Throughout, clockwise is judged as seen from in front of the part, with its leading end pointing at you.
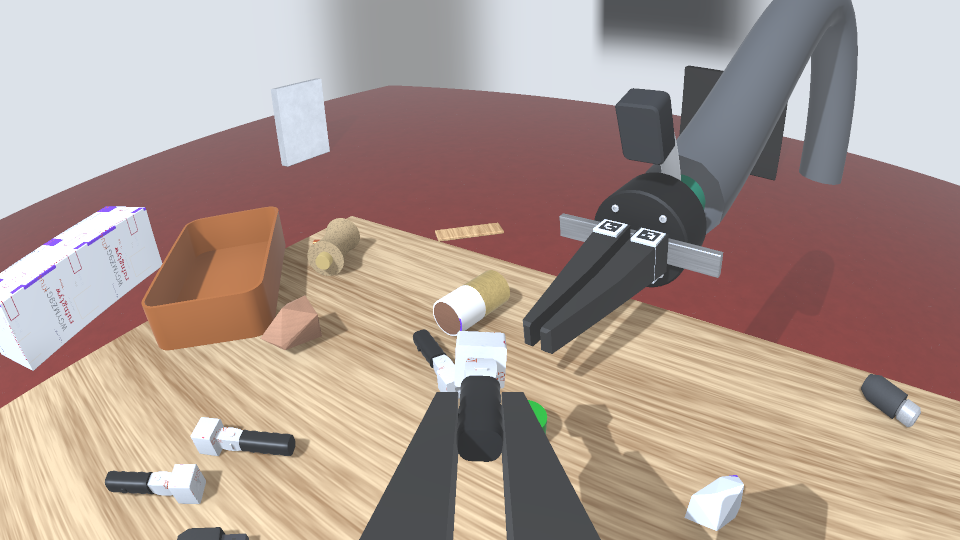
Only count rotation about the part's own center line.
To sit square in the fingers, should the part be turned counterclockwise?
no
